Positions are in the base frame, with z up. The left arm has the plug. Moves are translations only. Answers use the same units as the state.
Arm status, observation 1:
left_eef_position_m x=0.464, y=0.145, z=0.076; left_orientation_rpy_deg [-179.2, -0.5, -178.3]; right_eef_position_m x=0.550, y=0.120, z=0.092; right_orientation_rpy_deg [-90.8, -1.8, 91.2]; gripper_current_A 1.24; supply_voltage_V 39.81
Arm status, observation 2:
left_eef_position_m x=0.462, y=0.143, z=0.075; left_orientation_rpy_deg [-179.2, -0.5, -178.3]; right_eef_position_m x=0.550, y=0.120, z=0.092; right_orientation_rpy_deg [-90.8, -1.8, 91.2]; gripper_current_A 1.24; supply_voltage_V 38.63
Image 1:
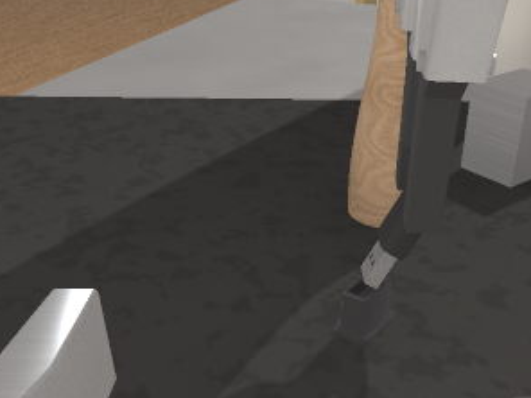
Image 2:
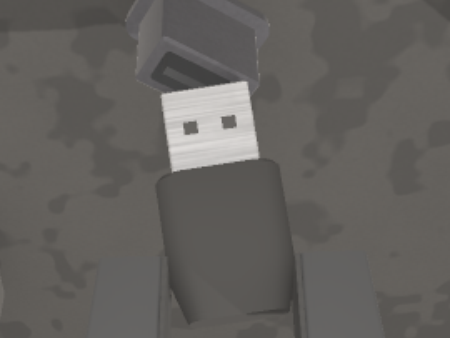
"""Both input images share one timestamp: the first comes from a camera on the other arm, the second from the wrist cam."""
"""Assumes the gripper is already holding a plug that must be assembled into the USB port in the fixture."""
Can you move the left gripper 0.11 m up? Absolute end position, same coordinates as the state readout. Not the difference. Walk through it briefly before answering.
Now at x=0.462, y=0.143, z=0.075
Move by x=0.000, y=0.000, z=0.110
x: 0.462 + 0.000 = 0.462
y: 0.143 + 0.000 = 0.143
z: 0.075 + 0.110 = 0.185
Answer: x=0.462, y=0.143, z=0.185
